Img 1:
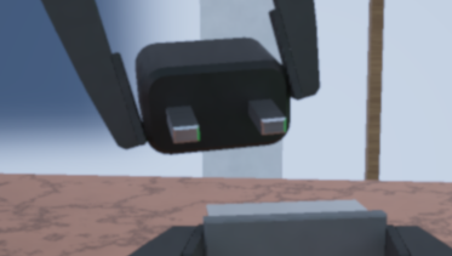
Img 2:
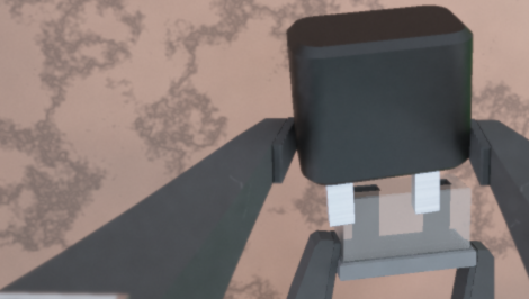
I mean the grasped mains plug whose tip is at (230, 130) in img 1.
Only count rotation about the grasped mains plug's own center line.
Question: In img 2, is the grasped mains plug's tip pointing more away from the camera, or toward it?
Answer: away
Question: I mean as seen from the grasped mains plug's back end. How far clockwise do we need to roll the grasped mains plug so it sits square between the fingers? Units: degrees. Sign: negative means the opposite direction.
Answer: 12
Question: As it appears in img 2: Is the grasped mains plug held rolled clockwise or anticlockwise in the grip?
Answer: anticlockwise
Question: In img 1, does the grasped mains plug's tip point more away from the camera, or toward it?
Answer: toward
